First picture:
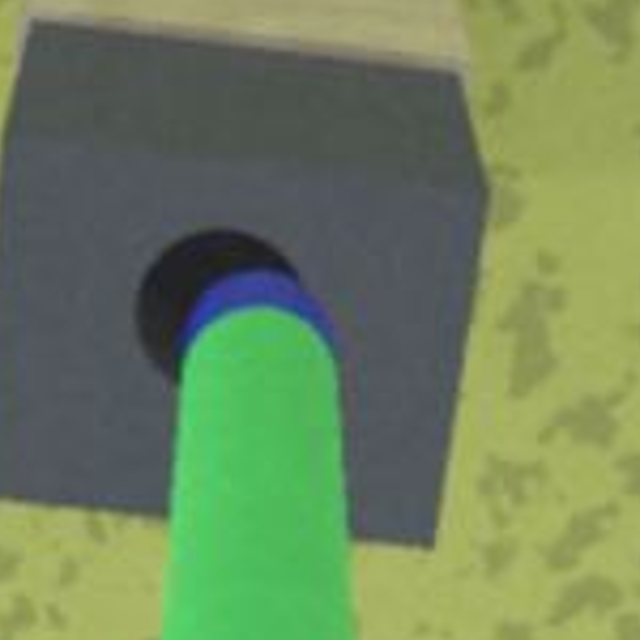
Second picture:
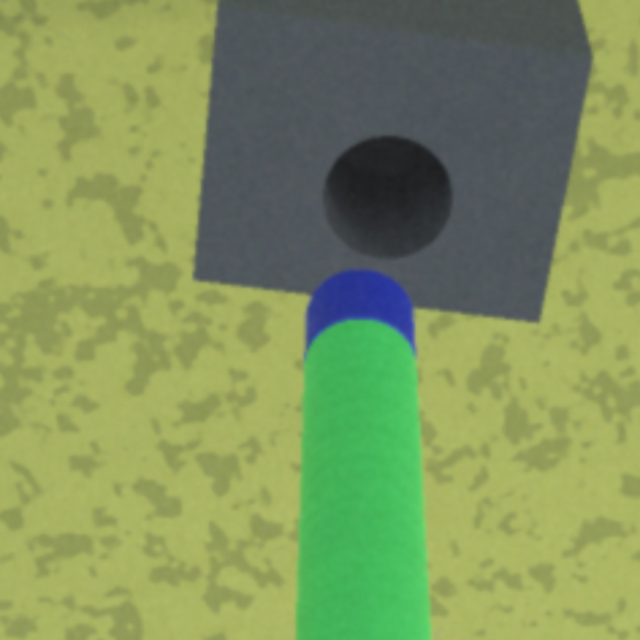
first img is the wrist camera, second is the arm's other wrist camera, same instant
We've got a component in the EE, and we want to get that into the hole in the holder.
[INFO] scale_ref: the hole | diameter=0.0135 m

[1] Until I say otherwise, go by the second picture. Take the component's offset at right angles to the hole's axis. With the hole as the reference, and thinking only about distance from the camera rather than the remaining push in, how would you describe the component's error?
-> Further from the camera than the target

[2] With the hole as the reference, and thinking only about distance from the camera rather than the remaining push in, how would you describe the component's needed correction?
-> Closer to the camera

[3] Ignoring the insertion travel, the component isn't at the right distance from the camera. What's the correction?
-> Bring it closer to the camera.

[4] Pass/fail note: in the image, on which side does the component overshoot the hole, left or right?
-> Left

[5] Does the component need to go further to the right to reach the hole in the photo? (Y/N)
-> Y

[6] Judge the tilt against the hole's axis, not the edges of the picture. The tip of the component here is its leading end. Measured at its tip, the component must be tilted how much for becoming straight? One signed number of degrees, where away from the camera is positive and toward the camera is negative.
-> +2.1°
